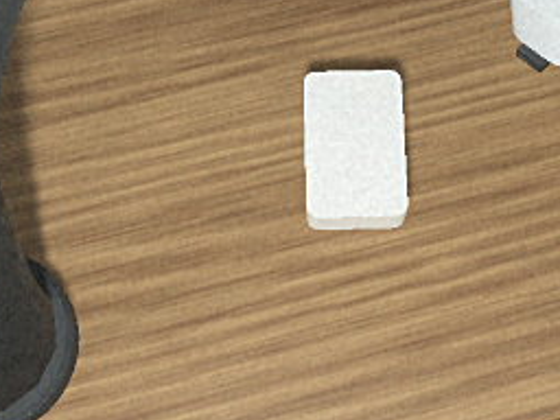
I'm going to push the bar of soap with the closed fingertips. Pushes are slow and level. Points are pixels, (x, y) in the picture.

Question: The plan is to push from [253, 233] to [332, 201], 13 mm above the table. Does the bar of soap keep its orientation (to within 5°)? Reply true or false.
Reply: false

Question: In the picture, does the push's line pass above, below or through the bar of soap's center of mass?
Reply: Below it

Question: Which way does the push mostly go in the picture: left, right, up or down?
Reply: right
